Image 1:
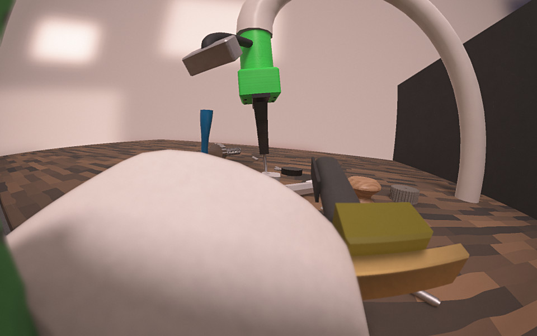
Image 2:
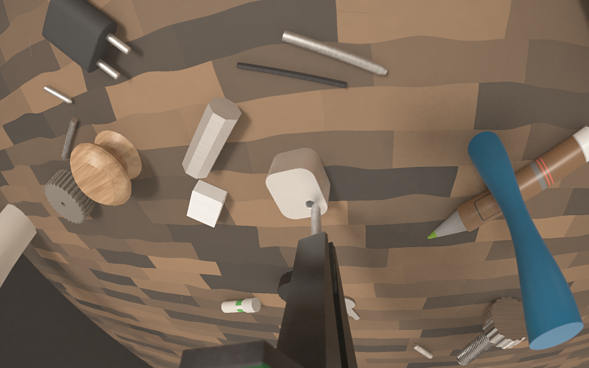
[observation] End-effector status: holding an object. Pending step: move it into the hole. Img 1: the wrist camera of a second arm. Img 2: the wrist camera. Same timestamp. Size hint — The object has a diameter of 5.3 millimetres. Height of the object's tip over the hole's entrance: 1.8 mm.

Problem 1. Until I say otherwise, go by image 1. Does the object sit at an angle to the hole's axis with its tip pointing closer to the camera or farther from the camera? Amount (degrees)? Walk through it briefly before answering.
If it were straight, the object would be seen about 79° from end-on
It's seen about 80° from end-on
Its back end leans 80 - 79 = 1° farther from the camera, so its tip points closer to the camera
=> closer, 1 deg
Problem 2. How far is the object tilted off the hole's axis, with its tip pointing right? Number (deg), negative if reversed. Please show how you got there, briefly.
Tip at (265, 171)
20 mm back along its center line: (264, 159)
If it were straight, that would be at (266, 159)
The difference has a component of 2.0 px left
At about 0.65 px/mm, that's 2.0 / 0.65 = 3.1 mm
Its back end leans asin(3.1 / 20) = 9° that way, so its tip points right
=> 9
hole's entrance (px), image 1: (267, 172)
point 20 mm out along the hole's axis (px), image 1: (268, 160)
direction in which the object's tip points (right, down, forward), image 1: [0.08, 0.98, 0.16]
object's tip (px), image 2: (315, 205)
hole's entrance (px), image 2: (310, 204)
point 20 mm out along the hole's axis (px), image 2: (305, 231)
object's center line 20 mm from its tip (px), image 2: (316, 231)
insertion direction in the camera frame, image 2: [0.17, -0.64, 0.75]
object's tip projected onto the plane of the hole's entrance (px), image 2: (315, 203)
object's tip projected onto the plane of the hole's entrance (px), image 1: (265, 172)
